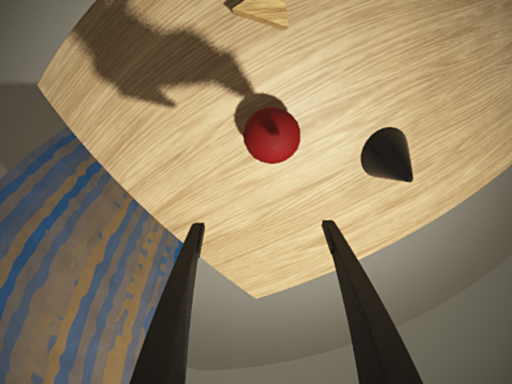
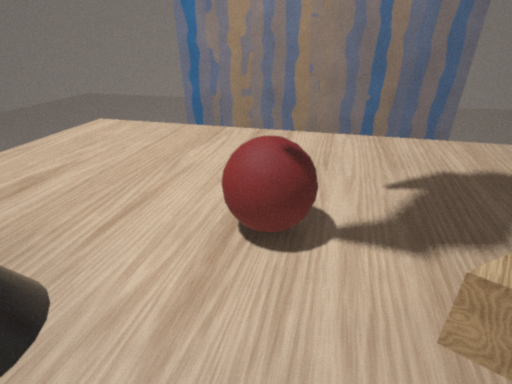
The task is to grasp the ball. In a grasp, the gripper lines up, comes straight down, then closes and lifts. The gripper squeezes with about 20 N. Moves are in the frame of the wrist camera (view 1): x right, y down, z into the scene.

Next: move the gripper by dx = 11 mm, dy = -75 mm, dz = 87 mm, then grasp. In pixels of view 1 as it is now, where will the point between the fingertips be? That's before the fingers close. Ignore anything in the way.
(272, 137)

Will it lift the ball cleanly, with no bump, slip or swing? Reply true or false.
true

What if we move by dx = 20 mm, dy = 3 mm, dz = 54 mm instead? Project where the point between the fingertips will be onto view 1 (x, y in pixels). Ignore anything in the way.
(285, 218)

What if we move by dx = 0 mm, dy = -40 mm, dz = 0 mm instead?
(264, 159)

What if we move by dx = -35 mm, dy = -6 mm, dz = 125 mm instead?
(230, 203)

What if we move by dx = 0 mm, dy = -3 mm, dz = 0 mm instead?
(264, 220)

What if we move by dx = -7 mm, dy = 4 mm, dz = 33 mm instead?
(252, 223)

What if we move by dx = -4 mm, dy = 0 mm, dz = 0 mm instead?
(257, 224)

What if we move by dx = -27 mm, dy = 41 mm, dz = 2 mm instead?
(222, 284)

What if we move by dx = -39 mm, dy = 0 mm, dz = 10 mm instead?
(205, 221)
